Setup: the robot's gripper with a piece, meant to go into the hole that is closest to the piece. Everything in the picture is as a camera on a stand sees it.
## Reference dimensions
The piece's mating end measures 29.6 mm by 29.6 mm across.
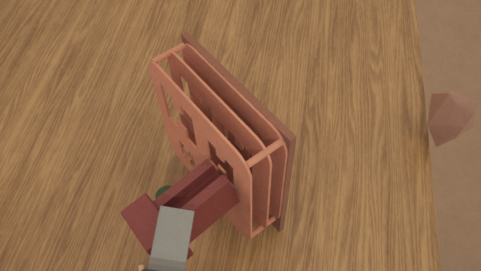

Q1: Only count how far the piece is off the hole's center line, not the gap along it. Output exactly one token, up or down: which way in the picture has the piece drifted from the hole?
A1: down
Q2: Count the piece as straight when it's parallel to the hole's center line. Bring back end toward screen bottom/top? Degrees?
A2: Toward screen top, 5°
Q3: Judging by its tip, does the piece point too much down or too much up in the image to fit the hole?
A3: up
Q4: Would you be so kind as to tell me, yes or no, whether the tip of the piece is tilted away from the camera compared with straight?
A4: No
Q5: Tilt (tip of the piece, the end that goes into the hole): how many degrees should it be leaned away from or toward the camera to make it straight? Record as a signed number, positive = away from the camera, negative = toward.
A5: 7°
